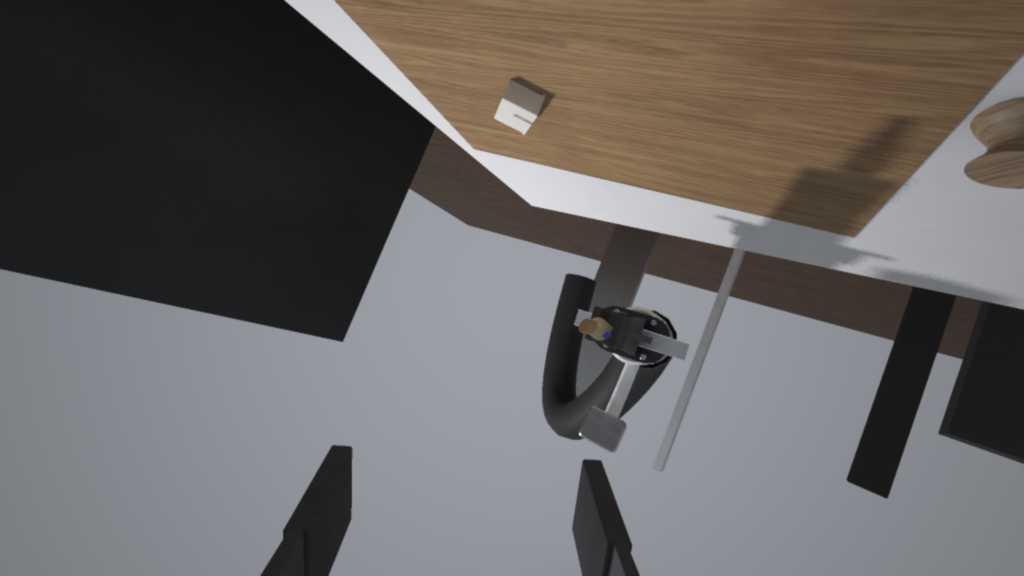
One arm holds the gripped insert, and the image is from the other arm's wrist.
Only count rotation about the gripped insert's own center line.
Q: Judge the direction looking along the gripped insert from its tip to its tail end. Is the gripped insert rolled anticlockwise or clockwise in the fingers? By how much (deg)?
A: clockwise, 25 degrees
